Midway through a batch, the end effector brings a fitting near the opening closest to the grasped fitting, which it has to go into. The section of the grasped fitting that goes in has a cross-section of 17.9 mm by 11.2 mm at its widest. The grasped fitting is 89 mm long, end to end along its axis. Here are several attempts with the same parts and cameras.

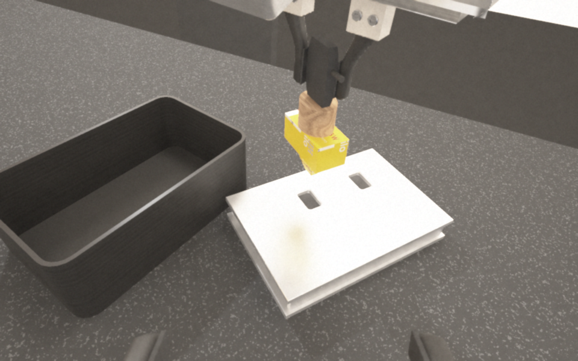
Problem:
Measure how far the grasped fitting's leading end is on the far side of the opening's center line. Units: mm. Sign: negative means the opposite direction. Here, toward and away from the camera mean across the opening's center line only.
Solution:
-1.1
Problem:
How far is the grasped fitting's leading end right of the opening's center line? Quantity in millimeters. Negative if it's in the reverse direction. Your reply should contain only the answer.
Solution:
-1.6
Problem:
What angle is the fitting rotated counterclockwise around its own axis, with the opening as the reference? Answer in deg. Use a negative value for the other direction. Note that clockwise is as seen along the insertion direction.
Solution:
-2
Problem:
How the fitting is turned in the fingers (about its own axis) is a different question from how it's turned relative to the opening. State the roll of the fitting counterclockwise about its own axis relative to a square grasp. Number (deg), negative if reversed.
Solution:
-26
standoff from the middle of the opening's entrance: 28.2 mm

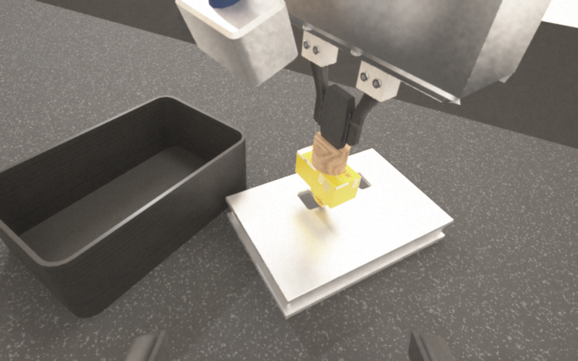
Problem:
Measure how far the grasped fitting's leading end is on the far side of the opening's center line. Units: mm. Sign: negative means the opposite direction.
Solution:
-3.9
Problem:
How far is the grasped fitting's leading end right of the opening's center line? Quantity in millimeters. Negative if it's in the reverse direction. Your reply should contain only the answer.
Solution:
+8.9
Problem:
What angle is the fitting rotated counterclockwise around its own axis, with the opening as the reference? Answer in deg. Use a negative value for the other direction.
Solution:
+3
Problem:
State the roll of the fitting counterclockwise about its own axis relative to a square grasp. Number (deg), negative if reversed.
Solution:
-5
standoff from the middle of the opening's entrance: 2.4 mm

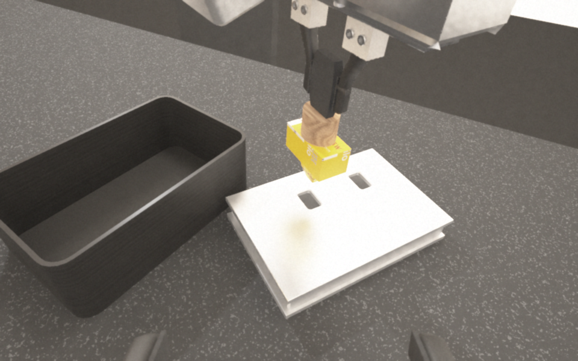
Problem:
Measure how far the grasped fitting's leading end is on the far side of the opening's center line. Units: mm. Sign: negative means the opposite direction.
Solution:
+0.1
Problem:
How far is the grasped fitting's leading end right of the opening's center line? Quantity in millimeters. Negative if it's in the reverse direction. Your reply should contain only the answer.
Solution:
-0.1
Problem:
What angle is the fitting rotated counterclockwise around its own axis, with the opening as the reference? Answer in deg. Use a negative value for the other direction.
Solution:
0
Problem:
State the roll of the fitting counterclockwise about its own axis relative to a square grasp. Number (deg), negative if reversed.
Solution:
-5
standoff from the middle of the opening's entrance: 20.6 mm

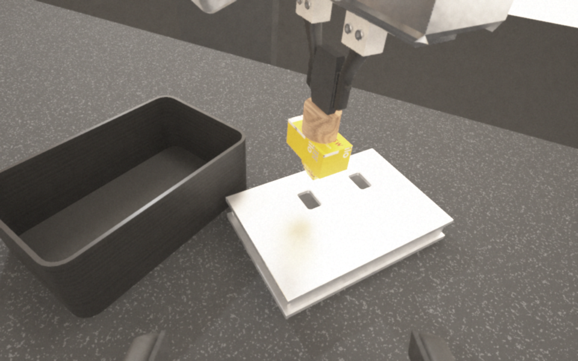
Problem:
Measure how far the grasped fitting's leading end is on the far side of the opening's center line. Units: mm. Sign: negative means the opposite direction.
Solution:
0.0
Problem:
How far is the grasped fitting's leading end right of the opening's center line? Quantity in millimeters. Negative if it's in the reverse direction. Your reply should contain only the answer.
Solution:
0.0
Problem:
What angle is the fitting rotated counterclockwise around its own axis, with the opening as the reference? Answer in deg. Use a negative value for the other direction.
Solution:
0
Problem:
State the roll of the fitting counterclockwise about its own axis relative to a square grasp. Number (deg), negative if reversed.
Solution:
0
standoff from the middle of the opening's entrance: 23.0 mm

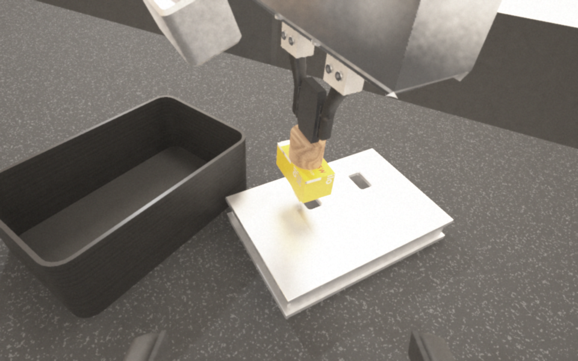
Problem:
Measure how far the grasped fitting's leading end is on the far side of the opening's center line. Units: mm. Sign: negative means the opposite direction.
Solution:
-4.7
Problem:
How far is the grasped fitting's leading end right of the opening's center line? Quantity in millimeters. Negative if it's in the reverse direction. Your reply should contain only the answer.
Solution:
-6.7
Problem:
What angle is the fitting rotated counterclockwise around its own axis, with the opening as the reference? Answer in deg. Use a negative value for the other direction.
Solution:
-4
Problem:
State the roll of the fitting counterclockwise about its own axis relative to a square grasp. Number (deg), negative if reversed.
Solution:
-5
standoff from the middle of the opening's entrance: 5.2 mm

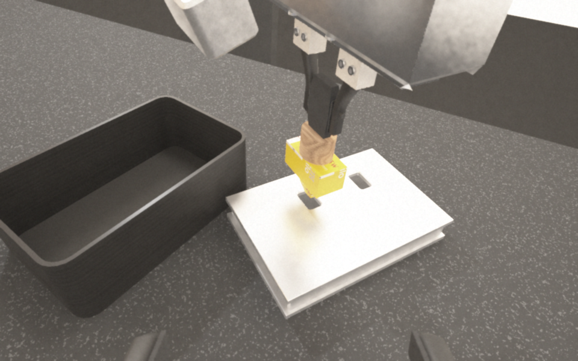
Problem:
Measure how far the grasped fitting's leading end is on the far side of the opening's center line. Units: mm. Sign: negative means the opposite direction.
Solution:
-0.1
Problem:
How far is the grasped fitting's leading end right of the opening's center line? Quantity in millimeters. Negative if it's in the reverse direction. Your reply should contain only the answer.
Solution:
0.0
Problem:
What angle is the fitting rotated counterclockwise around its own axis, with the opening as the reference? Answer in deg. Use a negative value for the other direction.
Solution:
0
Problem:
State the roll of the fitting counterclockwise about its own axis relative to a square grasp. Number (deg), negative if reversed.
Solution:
0
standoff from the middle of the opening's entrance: 6.2 mm

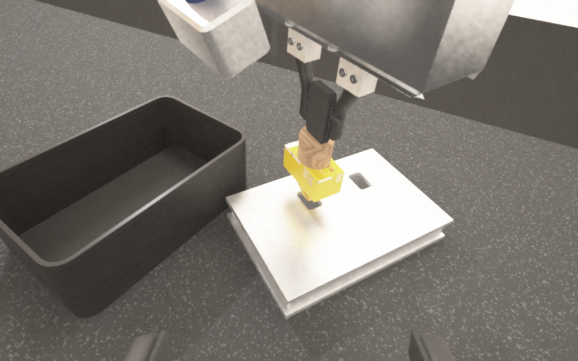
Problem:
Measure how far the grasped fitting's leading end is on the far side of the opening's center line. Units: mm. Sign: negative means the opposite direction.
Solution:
+1.5
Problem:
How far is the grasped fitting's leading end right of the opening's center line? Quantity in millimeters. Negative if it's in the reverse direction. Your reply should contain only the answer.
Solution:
-1.2
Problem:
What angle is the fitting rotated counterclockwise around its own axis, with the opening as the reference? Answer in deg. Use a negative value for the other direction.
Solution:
0
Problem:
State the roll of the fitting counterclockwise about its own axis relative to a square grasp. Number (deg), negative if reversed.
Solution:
-6
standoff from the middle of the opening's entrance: 0.9 mm

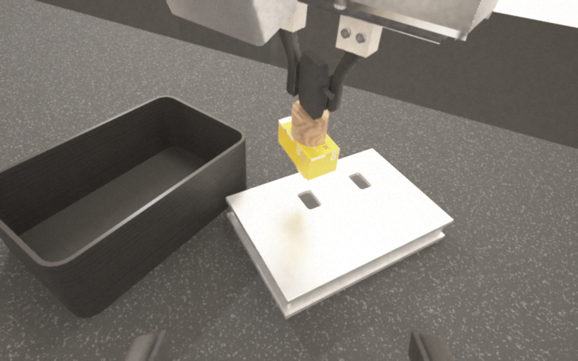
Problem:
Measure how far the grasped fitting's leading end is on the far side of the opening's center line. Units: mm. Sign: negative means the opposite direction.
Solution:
+4.1
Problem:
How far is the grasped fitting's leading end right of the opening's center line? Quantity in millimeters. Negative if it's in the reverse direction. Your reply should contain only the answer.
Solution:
-5.9
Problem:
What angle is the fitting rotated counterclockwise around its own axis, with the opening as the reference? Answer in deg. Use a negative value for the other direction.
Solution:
-2
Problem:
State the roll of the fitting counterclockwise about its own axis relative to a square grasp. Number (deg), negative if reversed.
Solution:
-26
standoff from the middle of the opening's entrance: 20.0 mm
